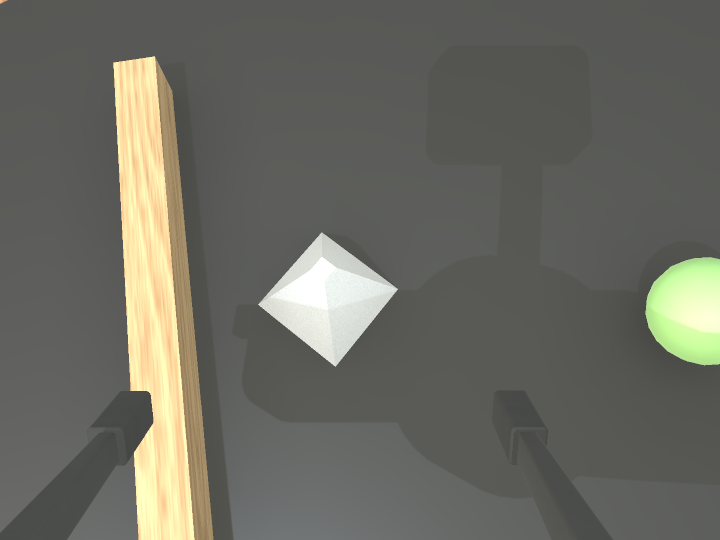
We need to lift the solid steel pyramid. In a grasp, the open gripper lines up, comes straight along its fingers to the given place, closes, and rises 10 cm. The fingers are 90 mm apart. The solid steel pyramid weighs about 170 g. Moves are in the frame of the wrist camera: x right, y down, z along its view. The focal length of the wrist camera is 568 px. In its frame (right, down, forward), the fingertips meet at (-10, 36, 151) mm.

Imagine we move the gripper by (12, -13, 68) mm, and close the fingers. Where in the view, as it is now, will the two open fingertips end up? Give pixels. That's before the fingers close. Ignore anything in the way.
(247, 329) and (481, 329)

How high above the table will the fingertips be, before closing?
8 mm

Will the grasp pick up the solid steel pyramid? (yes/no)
no
